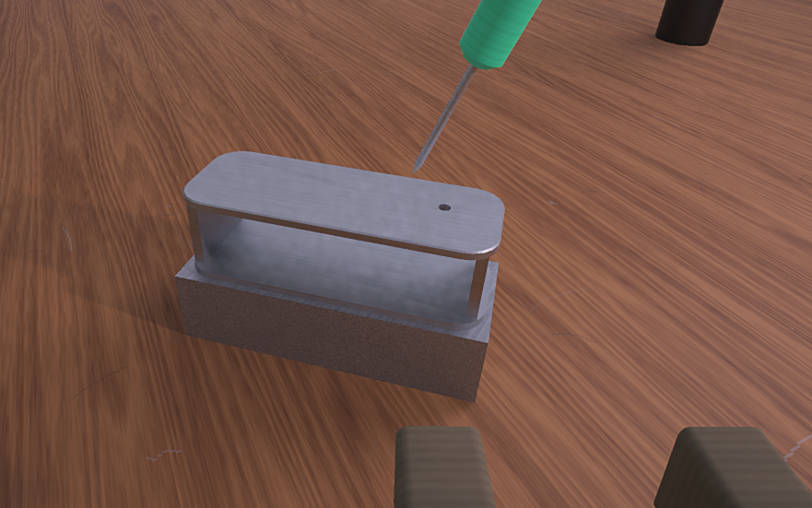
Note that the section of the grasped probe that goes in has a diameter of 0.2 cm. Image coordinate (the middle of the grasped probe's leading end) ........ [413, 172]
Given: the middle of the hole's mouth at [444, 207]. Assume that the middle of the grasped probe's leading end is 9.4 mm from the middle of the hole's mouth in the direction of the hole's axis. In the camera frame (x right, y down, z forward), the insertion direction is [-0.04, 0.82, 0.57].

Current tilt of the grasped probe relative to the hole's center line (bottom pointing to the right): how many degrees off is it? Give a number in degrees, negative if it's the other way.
-21

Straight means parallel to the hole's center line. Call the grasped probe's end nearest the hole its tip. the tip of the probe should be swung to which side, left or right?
right

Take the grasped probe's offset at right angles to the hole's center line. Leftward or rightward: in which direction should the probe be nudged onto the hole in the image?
Rightward

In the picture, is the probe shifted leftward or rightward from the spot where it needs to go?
It's shifted leftward.

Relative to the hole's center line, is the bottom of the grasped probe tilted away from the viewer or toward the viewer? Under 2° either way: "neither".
Away
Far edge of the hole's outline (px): [444, 204]
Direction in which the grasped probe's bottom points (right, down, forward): [-0.37, 0.67, 0.64]
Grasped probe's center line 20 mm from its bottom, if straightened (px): [420, 96]
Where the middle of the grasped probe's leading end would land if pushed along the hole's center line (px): [410, 204]
